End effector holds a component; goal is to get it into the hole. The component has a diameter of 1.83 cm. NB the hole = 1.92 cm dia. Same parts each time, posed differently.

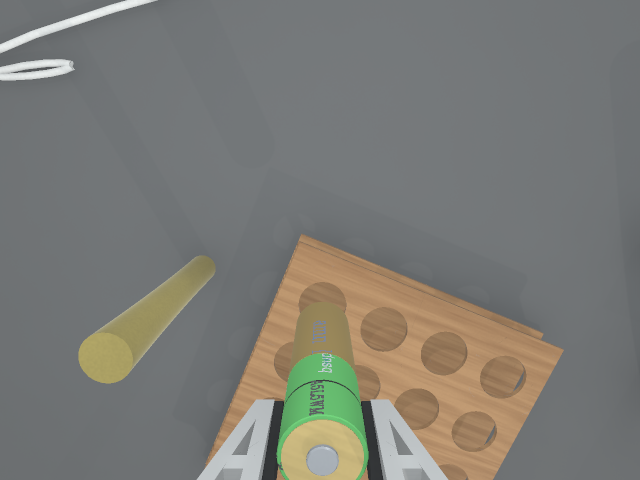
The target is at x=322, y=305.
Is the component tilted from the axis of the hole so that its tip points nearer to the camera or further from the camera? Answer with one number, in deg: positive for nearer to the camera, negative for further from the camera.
0.0
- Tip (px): x=322, y=326

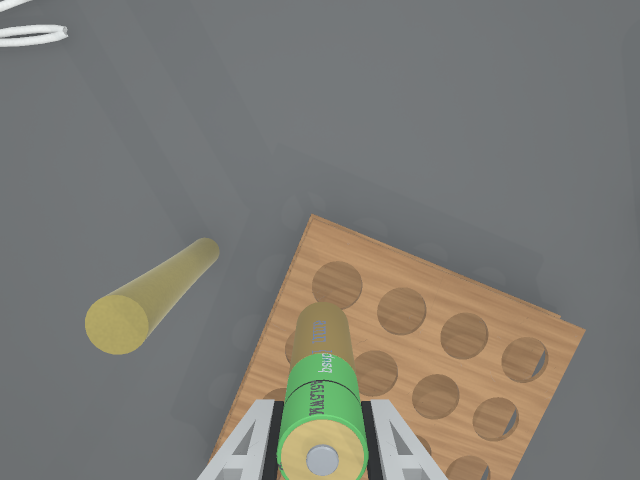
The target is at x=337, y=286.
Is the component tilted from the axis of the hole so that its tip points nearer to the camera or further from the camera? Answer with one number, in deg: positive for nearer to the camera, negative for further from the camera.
1.4
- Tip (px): x=322, y=326

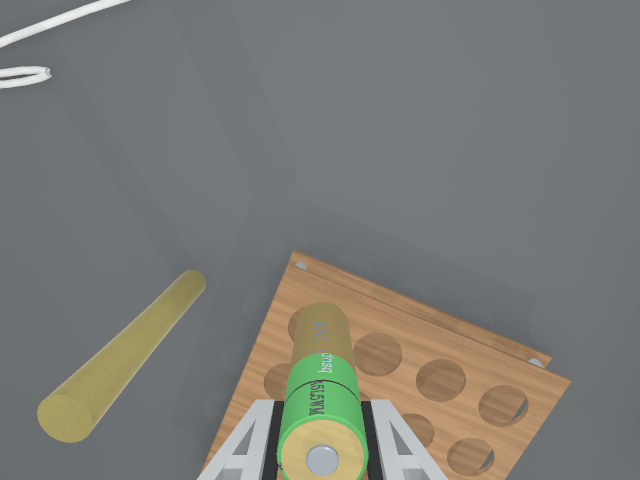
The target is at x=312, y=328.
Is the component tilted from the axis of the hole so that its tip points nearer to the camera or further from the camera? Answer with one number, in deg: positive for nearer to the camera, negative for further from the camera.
-5.8
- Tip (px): x=322, y=326

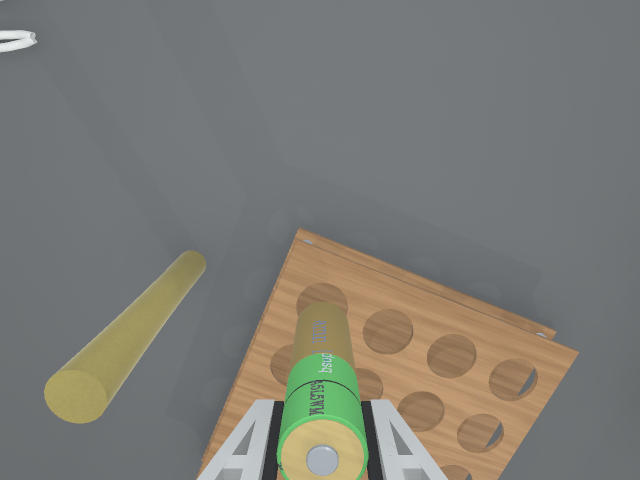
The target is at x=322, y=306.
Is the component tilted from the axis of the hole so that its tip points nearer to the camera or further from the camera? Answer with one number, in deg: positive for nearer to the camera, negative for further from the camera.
-5.2
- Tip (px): x=322, y=326

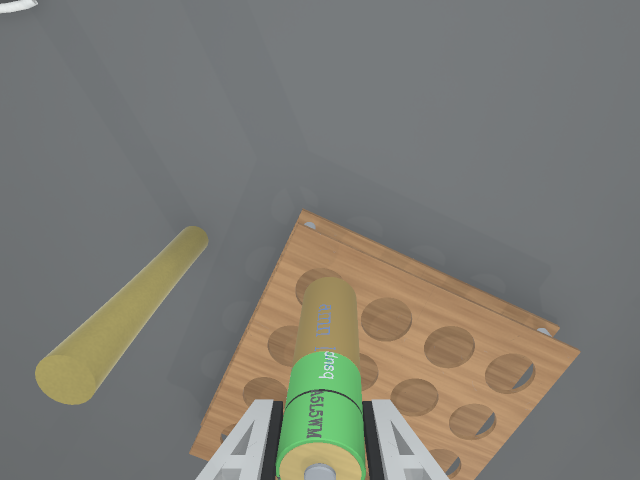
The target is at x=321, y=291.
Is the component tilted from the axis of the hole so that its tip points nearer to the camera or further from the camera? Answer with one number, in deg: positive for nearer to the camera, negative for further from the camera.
2.1
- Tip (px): x=330, y=299

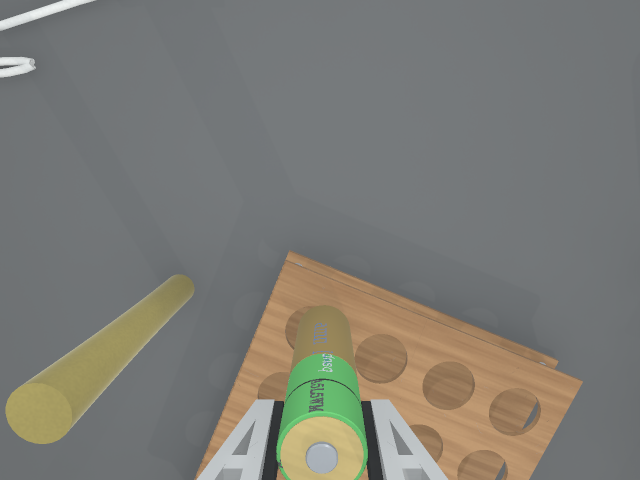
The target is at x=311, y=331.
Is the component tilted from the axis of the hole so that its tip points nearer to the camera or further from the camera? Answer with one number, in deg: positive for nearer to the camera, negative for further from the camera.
-1.0
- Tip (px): x=324, y=329

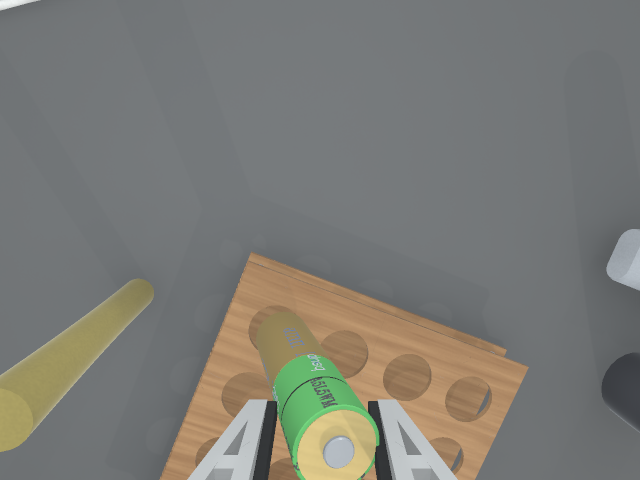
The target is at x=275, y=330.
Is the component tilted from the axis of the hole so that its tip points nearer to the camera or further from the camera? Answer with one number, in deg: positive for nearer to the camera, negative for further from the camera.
-2.6
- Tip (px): x=282, y=337

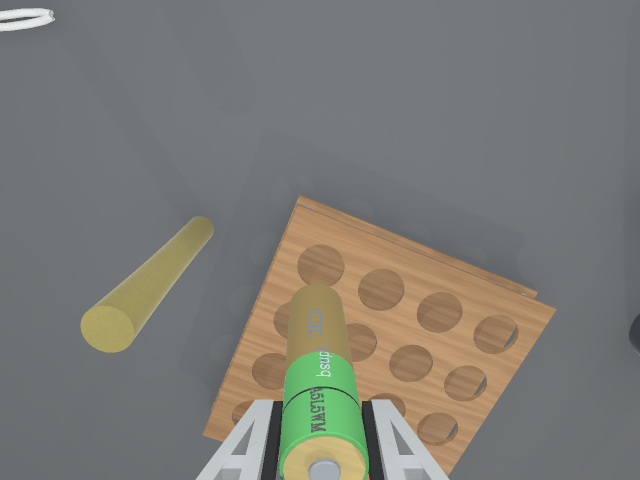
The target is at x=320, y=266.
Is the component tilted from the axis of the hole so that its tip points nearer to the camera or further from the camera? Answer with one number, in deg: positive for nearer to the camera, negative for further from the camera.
1.2
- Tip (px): x=316, y=306
